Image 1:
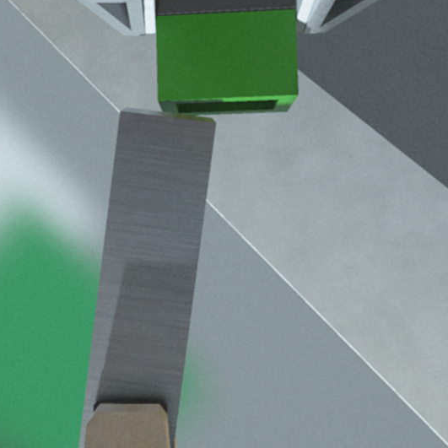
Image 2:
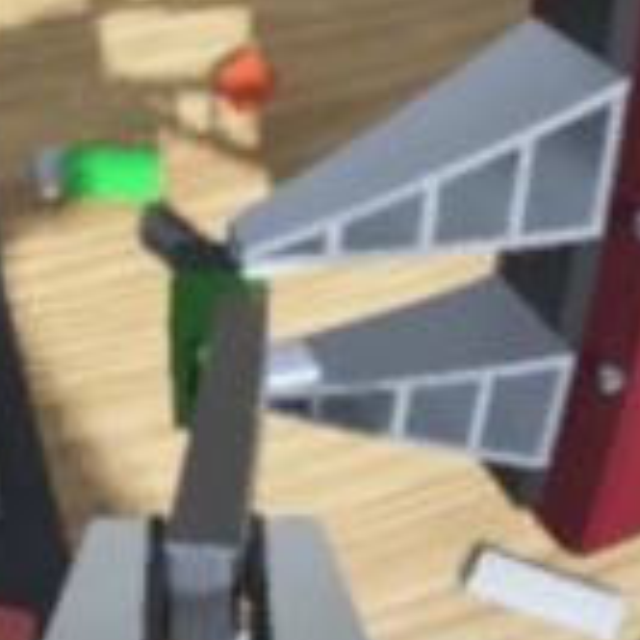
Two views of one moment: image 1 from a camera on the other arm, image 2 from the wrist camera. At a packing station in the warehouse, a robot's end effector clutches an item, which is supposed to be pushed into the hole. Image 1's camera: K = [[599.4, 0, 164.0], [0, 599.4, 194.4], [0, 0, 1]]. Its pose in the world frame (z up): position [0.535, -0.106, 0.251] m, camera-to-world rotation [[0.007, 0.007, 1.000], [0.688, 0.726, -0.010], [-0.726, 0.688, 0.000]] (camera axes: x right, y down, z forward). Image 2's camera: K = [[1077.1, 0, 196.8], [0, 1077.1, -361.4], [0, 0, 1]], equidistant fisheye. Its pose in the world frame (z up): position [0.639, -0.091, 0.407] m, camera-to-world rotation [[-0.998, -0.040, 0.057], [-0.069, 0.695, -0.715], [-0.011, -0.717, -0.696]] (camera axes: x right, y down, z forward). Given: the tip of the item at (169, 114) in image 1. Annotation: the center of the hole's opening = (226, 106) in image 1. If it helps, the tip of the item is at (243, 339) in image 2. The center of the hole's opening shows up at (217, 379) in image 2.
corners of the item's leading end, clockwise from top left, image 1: (126, 107), (212, 117), (211, 120), (130, 110)
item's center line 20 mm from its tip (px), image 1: (154, 231)

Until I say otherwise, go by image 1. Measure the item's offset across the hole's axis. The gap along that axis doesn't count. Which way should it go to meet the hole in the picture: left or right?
Right

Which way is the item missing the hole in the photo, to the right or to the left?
It's missing it to the left.

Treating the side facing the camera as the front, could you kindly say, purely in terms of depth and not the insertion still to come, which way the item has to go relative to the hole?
Toward the back

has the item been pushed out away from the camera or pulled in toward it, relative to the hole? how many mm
pulled in toward the camera, 3.8 mm

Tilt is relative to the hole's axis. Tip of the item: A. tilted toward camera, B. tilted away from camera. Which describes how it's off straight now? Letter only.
A
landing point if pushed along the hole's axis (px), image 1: (169, 104)
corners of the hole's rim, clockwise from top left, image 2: (186, 338), (247, 337), (248, 416), (190, 417)
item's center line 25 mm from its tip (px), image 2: (229, 431)
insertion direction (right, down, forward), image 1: [-0.02, -1.00, 0.05]

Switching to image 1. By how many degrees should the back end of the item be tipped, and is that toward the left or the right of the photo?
9°, toward the right.

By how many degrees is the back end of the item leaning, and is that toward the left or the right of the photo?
9°, toward the left.
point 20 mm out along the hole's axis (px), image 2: (218, 467)
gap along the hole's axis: 1.7 mm
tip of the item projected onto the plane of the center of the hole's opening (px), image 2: (243, 332)
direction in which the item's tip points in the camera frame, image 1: [0.13, -0.99, -0.05]
